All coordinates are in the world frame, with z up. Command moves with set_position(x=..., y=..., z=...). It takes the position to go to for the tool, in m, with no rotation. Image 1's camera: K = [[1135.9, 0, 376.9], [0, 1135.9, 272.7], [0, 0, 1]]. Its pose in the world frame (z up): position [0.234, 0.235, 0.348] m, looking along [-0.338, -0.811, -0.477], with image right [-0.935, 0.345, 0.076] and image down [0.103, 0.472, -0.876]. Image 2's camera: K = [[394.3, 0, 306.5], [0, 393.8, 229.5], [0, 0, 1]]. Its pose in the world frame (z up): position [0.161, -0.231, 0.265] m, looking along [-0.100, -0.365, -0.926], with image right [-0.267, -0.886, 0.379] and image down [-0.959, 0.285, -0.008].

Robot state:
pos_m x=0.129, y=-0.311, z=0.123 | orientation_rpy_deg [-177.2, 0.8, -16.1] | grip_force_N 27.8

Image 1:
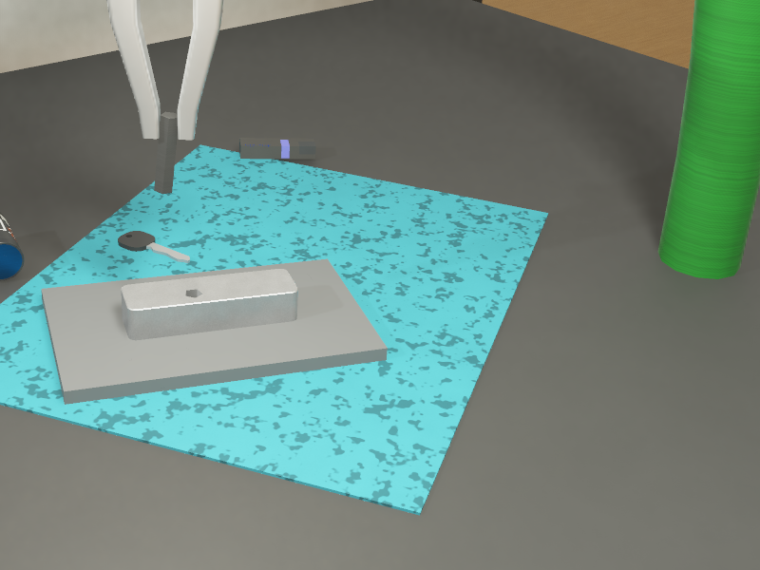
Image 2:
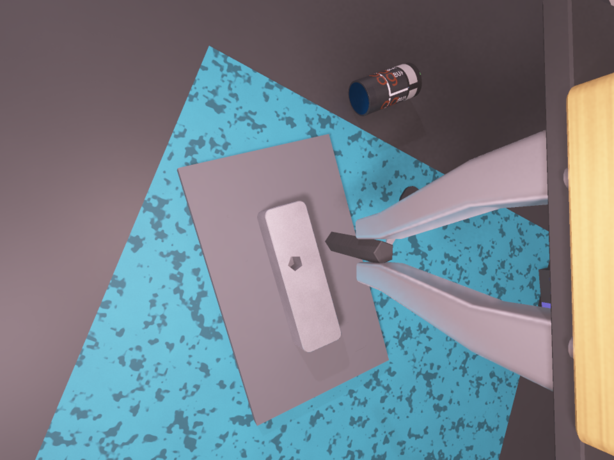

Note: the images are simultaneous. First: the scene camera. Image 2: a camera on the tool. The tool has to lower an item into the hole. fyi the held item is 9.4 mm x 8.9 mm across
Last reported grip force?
27.8 N
